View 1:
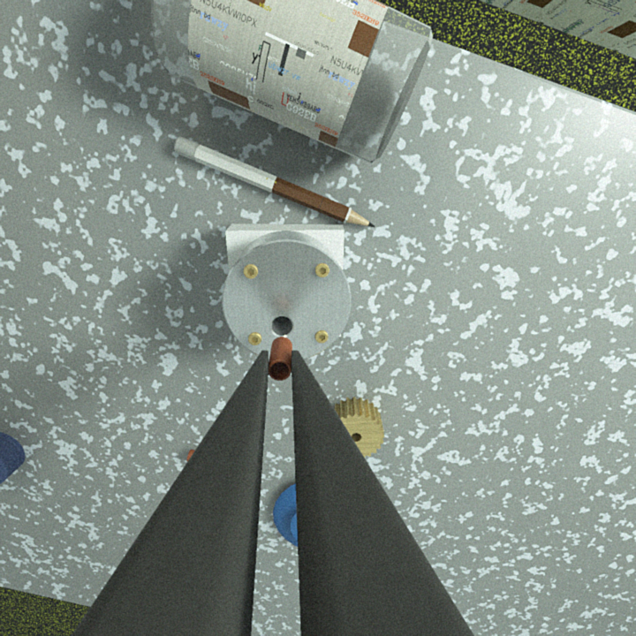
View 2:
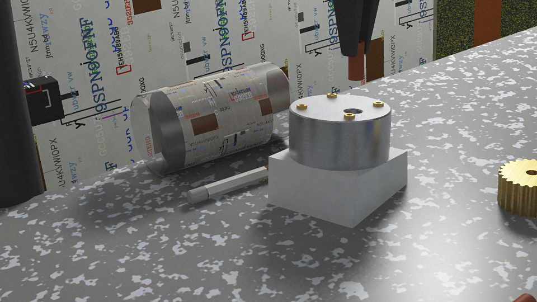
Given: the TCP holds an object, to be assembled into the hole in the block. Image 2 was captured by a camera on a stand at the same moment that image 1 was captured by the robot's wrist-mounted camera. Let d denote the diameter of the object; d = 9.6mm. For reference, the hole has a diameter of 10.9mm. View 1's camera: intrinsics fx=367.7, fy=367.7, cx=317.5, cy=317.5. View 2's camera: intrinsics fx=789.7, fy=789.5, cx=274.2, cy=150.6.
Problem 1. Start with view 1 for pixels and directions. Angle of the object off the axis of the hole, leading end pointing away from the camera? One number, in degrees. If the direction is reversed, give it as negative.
1

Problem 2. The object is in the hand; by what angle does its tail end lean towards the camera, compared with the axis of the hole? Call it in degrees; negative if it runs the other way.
1

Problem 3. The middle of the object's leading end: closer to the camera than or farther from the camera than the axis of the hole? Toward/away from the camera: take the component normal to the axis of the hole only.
Farther

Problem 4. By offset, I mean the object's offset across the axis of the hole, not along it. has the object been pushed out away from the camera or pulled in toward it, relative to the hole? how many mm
pushed out away from the camera, 1 mm

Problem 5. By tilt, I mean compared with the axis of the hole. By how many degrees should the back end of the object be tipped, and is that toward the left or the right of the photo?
2°, toward the right.
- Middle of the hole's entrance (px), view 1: (282, 326)
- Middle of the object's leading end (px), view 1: (281, 346)
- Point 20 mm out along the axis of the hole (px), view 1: (281, 343)
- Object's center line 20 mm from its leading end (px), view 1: (279, 366)
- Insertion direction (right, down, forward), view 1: [-0.09, -0.36, 0.93]
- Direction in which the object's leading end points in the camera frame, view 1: [-0.05, -0.35, 0.94]
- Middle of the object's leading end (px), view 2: (356, 78)
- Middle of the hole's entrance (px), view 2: (353, 111)
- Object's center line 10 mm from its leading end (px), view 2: (356, 63)
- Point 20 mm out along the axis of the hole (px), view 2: (354, 79)
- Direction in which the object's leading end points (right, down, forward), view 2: [0.03, 0.94, 0.34]
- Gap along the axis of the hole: 21 mm
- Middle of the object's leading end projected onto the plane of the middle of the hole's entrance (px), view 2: (354, 111)
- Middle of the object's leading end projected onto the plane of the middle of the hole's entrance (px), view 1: (282, 328)

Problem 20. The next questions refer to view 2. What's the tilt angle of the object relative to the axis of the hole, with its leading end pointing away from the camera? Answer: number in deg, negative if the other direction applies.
2

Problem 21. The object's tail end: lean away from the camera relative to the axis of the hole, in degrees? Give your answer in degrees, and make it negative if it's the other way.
-2

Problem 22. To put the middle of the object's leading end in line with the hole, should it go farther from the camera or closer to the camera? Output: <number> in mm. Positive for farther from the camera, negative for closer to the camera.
1

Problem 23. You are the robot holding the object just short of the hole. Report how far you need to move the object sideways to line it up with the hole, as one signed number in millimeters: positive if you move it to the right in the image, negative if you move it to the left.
-1 mm

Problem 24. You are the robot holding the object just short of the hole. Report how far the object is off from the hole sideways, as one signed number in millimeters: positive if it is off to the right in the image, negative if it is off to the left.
+1 mm
